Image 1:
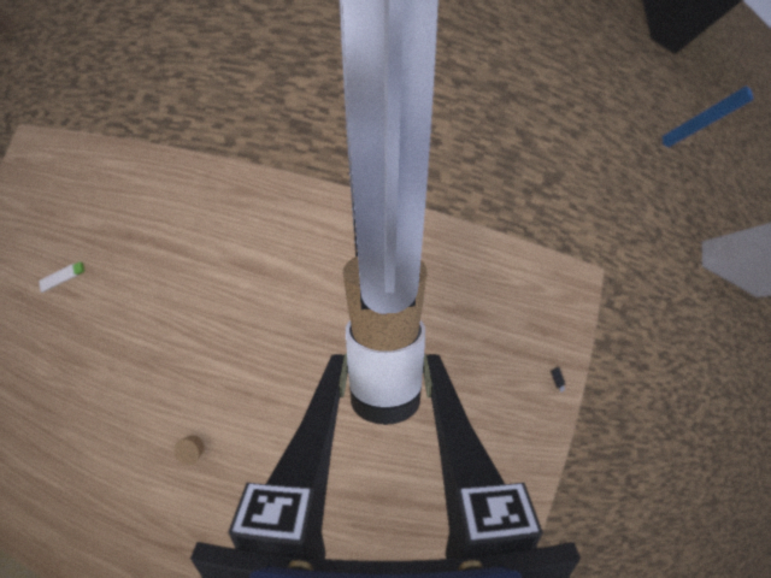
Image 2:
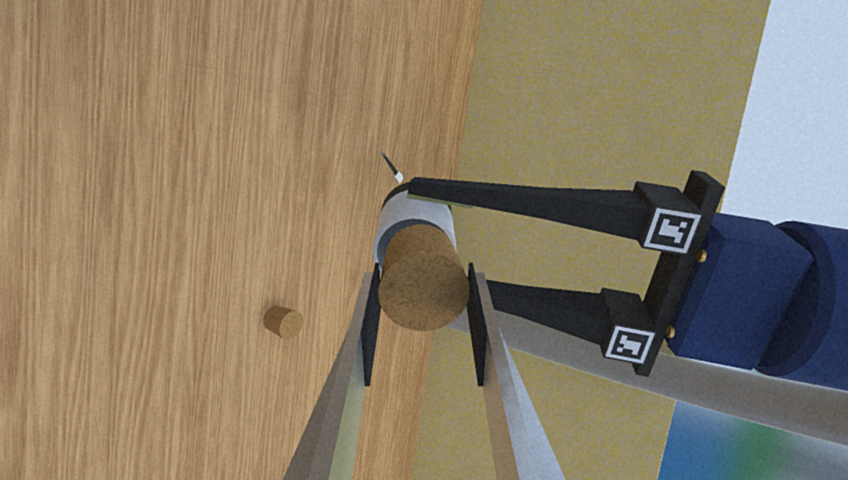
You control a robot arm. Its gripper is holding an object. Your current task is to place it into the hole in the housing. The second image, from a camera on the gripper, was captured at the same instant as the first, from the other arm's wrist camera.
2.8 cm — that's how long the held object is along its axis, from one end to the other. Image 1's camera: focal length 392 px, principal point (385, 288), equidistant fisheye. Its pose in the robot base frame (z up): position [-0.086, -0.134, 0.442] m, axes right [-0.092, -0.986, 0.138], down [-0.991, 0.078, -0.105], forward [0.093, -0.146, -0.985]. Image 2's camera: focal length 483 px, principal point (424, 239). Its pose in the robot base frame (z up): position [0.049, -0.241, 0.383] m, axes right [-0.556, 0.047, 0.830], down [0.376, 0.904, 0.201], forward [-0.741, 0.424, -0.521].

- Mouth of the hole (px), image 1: (385, 328)
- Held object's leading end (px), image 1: (385, 330)
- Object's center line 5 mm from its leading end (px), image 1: (385, 319)
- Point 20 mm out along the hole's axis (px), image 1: (385, 285)
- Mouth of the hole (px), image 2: (414, 253)
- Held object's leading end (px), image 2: (420, 255)
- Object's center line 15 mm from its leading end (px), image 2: (422, 274)
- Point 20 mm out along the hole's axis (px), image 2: (413, 279)
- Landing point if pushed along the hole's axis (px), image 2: (420, 254)
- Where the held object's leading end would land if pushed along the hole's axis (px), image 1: (385, 331)
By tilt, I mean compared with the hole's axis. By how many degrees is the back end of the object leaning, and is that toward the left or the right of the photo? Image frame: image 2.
3°, toward the right.
